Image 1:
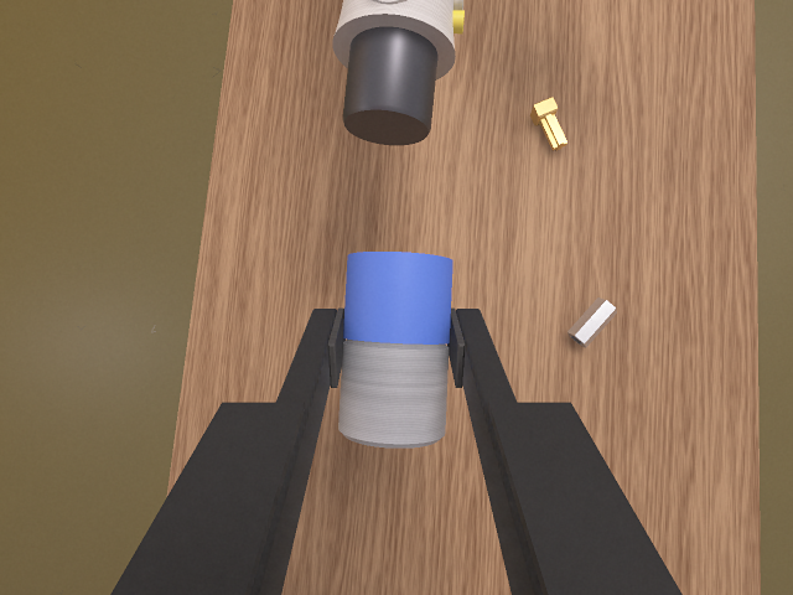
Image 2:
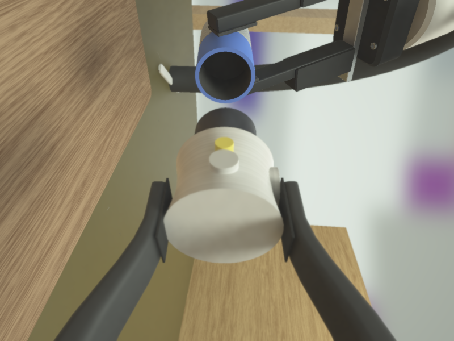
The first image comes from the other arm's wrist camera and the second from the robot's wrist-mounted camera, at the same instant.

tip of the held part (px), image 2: [225, 132]
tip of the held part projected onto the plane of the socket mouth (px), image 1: [379, 258]

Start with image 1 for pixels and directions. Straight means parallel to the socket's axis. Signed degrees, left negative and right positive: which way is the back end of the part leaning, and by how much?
+3°

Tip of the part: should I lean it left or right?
Right.
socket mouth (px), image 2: [225, 77]
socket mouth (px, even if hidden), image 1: [400, 258]
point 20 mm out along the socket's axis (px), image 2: [225, 94]
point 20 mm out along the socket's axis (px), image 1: [403, 201]
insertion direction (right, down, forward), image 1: [-0.05, 1.00, -0.04]
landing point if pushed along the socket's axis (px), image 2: [225, 87]
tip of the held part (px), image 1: [386, 129]
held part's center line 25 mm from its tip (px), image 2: [224, 164]

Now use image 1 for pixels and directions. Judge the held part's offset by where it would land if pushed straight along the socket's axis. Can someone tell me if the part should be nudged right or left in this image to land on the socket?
It should be nudged right.

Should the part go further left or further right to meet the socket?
right
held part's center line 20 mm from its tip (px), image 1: [392, 74]

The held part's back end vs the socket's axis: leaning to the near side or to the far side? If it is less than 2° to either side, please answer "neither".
neither
